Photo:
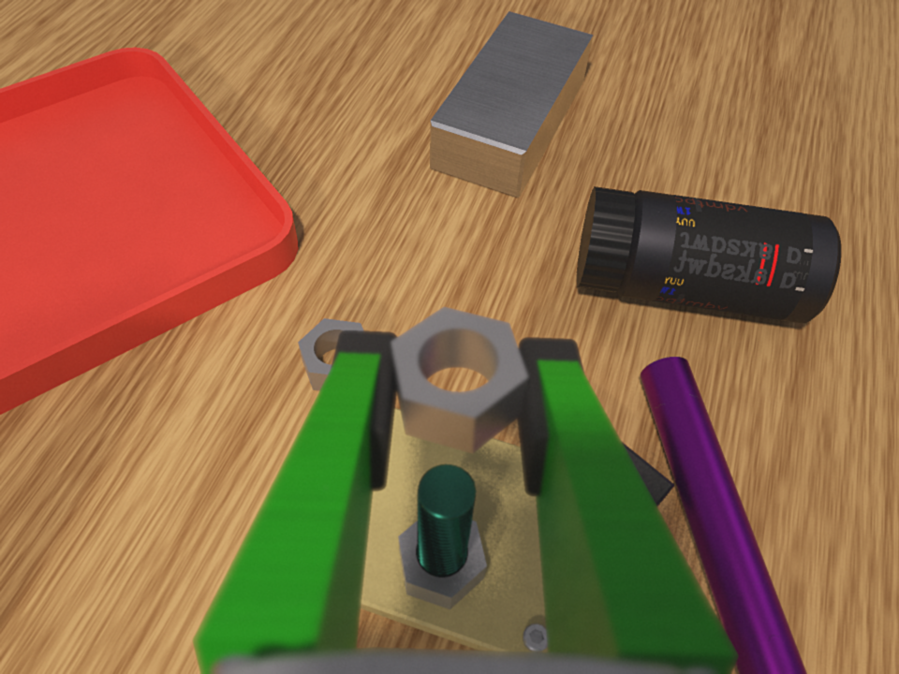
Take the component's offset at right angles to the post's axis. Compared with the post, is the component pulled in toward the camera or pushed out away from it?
Pushed out
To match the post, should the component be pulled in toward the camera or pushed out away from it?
Pulled in
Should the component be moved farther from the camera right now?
No
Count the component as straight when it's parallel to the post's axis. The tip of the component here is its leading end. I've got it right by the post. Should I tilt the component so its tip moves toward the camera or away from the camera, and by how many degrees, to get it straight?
Tip away from the camera, 5°
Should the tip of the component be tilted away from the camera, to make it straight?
Yes
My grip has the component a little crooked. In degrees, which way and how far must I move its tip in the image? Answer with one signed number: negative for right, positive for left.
2°
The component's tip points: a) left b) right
b
